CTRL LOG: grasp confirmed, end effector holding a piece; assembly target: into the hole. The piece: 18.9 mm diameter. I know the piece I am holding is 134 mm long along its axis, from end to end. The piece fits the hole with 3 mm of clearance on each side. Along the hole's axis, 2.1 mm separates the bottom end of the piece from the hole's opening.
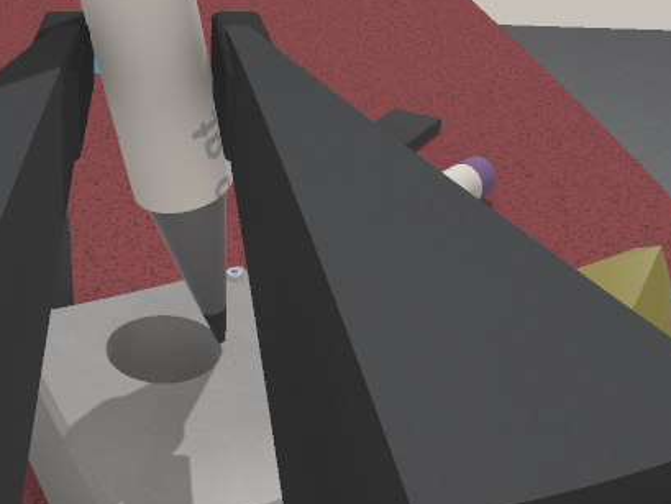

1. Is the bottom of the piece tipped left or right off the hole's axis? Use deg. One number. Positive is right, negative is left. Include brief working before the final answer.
Bottom at (221, 339)
50 mm back along its center line: (173, 146)
If it were straight, that would be at (230, 126)
The difference has a component of 56.7 px left
At about 5.41 px/mm, that's 56.7 / 5.41 = 10.5 mm
Its top leans asin(10.5 / 50) = 12° that way, so its bottom points right
So: +12

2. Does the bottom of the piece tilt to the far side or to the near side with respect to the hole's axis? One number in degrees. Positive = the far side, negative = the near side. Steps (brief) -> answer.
If it were straight, the piece would be seen about 53° from end-on
It's seen about 46° from end-on
Its top leans 53 - 46 = 7° to the near side, so its bottom points to the far side
So: +7
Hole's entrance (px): (163, 347)
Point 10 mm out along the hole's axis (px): (163, 310)
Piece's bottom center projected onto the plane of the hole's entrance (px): (221, 347)
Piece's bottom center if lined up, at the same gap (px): (163, 340)
